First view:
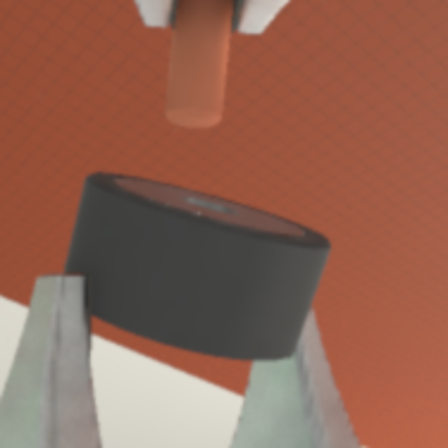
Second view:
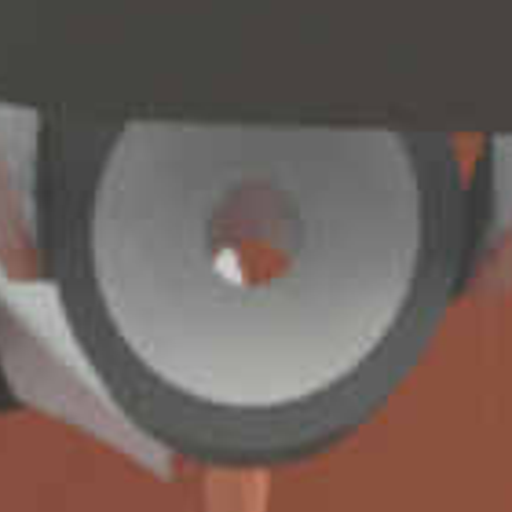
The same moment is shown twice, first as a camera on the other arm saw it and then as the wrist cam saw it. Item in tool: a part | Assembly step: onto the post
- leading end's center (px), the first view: (209, 205)
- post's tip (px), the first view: (192, 122)
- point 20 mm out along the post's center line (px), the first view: (181, 236)
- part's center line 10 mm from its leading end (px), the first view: (193, 261)
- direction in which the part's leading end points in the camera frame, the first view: [0.25, -0.91, -0.32]
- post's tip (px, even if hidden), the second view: (239, 388)
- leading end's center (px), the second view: (252, 285)
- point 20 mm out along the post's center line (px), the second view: (242, 305)
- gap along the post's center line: 14.6 mm
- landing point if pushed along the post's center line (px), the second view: (249, 348)
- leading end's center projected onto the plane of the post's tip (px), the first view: (218, 118)

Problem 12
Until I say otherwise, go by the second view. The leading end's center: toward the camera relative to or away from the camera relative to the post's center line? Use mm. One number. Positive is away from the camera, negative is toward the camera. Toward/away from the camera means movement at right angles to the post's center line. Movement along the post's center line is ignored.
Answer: 5.7

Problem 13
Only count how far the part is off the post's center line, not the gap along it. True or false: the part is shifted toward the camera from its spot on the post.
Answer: False

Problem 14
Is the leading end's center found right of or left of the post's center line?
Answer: right

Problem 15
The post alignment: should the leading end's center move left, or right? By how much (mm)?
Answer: 1.1 mm left

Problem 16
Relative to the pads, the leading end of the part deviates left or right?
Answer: right

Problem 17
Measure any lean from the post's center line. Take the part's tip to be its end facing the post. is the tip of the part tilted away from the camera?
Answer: yes

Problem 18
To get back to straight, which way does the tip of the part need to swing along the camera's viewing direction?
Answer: Toward the camera

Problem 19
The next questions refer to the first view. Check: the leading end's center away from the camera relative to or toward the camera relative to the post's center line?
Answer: toward

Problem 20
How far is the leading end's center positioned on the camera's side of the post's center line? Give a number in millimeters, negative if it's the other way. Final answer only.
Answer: 3.8
